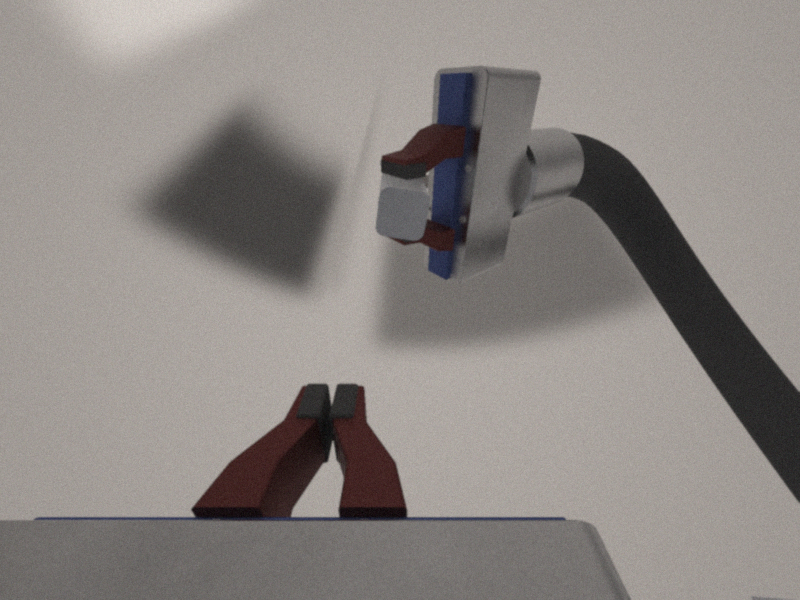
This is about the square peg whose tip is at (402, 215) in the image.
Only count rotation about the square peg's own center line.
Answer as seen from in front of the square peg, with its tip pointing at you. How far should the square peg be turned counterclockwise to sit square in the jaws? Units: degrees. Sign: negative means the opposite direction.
9
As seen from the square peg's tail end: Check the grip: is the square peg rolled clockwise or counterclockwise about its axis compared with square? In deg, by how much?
9° counterclockwise
